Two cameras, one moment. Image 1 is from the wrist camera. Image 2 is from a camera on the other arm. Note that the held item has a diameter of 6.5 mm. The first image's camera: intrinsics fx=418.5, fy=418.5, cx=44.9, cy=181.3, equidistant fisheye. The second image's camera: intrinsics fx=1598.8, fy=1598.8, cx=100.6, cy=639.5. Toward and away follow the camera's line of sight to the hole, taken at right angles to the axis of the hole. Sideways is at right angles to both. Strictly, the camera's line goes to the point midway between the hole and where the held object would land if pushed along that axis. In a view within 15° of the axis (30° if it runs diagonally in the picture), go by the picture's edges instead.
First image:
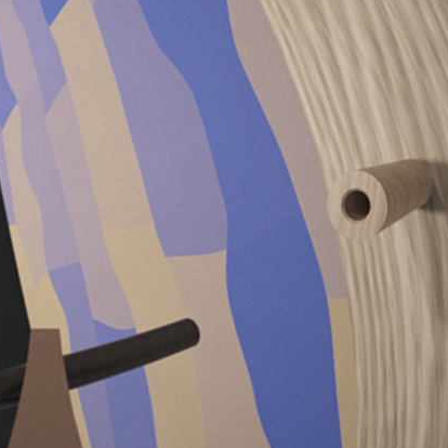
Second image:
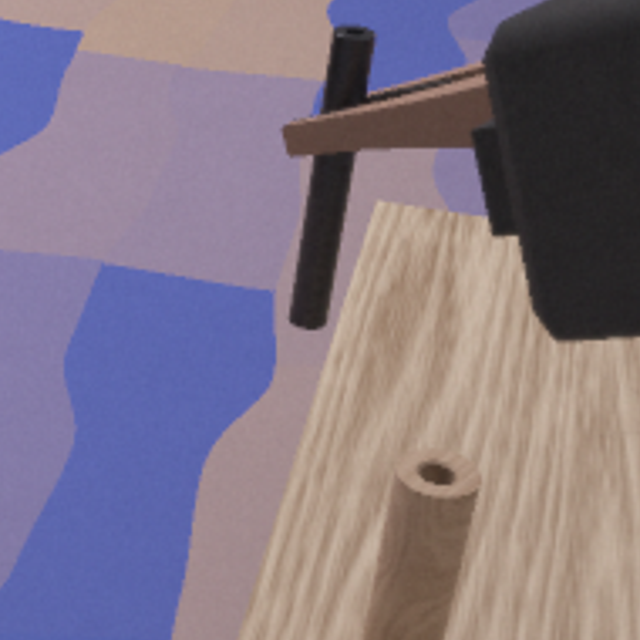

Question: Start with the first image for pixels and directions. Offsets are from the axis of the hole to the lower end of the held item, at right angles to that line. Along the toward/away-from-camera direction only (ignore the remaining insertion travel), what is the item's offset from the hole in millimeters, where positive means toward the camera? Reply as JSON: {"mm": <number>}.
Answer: {"mm": -29.5}
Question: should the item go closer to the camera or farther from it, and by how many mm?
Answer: closer to the camera, 29.5 mm
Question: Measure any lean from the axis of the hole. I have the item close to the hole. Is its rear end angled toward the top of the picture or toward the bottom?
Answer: Top
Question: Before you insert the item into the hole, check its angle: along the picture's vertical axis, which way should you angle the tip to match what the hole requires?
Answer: Up
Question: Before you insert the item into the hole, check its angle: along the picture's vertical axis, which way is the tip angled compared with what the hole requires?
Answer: Down
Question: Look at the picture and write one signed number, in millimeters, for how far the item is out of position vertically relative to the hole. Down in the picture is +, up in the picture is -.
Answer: +10.6 mm
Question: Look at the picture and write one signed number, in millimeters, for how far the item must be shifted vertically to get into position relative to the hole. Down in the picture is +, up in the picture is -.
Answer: -10.6 mm
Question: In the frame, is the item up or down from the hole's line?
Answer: It's down from the line in the frame.
